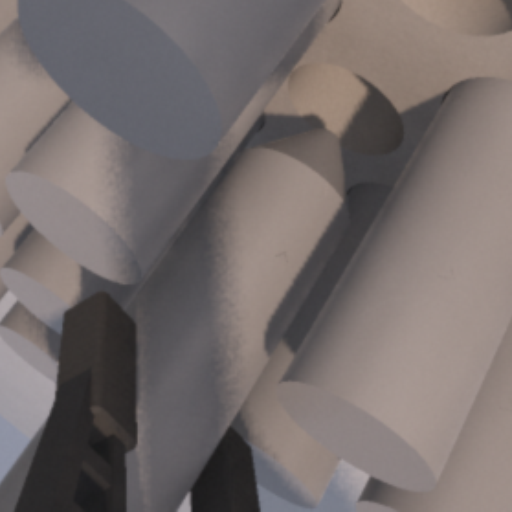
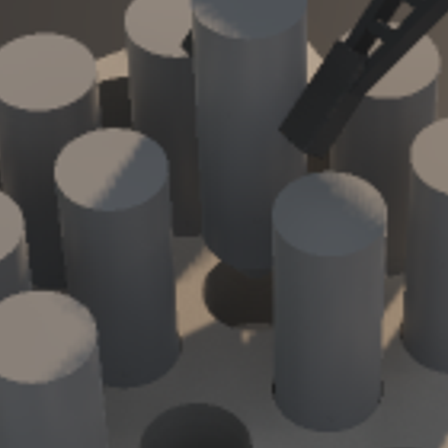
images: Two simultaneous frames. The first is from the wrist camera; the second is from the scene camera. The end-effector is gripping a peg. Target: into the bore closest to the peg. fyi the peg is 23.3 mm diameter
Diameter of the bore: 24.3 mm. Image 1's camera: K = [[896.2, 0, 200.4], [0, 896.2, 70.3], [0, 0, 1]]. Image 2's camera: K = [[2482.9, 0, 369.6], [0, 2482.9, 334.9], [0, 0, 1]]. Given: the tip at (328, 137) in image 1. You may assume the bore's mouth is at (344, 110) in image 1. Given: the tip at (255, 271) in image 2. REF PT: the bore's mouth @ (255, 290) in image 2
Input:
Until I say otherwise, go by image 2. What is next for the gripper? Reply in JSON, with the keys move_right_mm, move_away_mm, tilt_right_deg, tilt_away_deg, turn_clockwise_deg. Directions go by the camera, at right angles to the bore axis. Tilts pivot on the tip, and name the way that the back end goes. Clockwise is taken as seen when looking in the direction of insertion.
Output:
{"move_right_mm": -0.2, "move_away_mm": 0.1, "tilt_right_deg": 0, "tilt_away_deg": 0, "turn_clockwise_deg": 0}
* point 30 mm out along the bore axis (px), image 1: (263, 232)
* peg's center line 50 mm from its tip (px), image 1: (177, 363)
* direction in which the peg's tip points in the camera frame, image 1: [0.54, -0.68, 0.50]
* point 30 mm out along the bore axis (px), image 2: (253, 200)
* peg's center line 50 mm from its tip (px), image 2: (252, 114)
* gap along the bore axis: 6.8 mm
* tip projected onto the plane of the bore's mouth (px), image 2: (256, 291)
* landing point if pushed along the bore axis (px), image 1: (345, 111)
